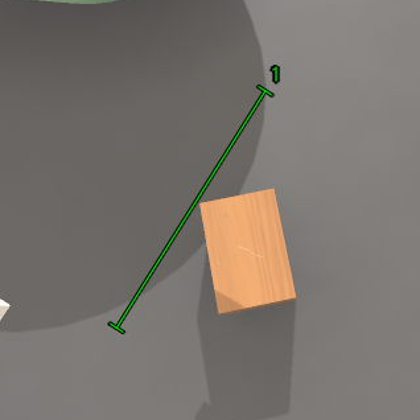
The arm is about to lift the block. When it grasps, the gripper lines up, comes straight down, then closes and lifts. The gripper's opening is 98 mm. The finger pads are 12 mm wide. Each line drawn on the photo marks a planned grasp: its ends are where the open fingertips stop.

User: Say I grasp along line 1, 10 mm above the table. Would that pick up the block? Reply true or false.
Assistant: false
